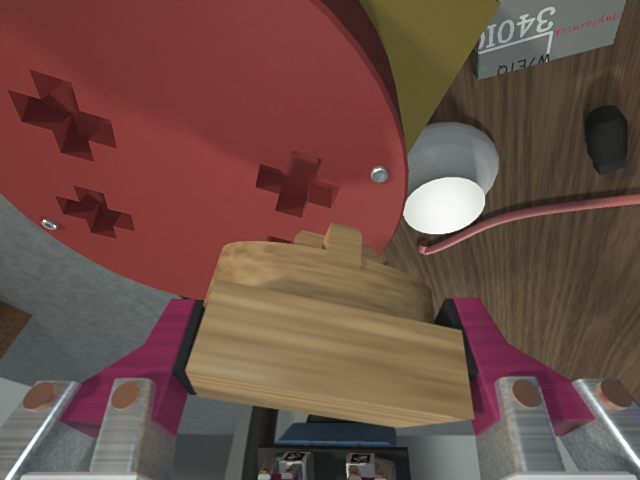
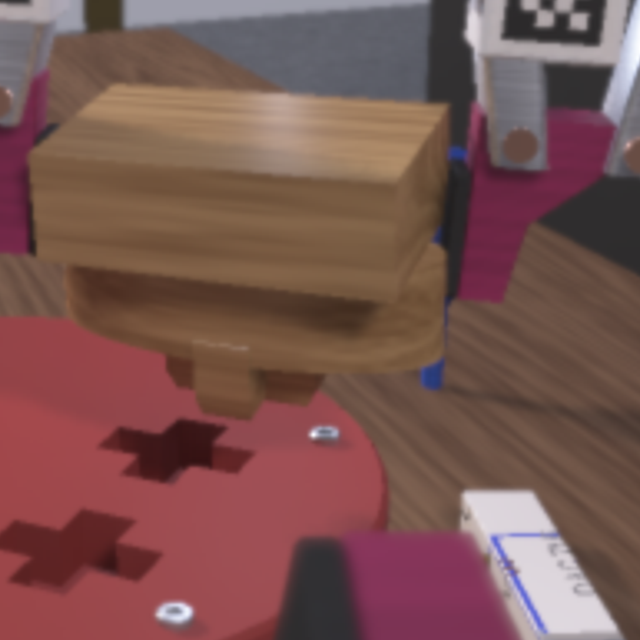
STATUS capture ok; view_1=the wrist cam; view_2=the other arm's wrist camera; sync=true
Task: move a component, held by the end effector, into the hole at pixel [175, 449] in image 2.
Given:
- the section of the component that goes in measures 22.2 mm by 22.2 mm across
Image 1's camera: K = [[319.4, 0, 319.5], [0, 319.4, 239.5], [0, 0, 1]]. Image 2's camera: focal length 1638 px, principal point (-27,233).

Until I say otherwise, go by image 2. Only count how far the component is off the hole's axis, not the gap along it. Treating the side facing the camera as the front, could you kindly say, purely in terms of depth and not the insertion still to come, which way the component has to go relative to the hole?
Toward the back
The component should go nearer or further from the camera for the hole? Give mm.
Further, 8.6 mm.
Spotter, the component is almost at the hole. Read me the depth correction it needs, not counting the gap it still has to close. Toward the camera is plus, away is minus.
-8.6 mm
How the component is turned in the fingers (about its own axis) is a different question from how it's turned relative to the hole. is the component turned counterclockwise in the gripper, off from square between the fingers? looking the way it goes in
no
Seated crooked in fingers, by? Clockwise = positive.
+15°
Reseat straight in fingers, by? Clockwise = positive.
-15°
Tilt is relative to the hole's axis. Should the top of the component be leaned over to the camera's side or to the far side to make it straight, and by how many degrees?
To the far side, 6 degrees.
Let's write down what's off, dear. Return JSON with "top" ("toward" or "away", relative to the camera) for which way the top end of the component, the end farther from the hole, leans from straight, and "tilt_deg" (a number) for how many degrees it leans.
{"top": "toward", "tilt_deg": 6}
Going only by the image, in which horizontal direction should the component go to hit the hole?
Leftward
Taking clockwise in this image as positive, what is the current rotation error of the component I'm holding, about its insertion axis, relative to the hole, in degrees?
-2°
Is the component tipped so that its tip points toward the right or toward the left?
Its tip points toward the right.
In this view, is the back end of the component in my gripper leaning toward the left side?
Yes
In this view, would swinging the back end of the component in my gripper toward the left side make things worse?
Yes
